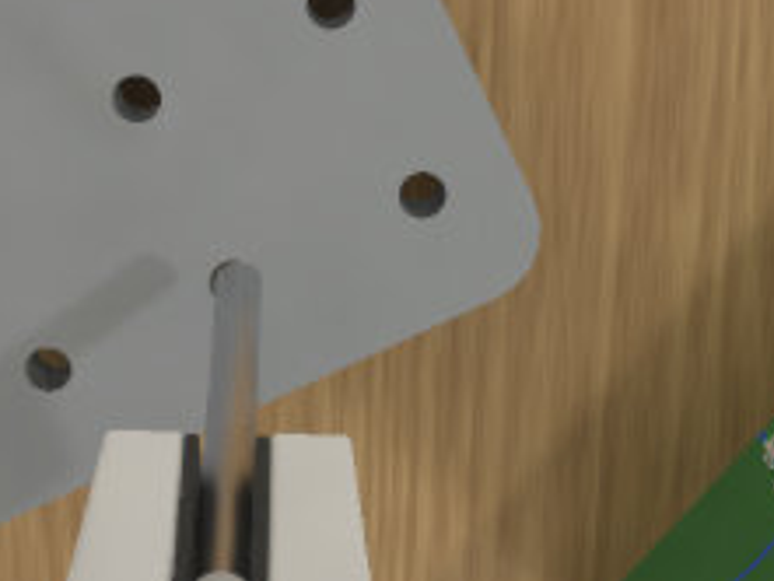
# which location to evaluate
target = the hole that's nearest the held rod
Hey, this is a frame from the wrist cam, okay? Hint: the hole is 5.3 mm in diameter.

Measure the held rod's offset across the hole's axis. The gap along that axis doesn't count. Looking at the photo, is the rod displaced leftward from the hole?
No
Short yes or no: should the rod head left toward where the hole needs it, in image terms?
Yes
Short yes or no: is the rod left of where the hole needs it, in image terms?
No
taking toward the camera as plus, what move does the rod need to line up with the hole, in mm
-4.3 mm
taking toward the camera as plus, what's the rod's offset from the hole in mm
+4.3 mm
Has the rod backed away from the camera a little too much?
No
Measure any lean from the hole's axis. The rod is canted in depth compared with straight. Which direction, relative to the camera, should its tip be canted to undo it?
Away from the camera
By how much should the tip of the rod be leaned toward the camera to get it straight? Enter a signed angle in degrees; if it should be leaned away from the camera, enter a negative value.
-21.2°
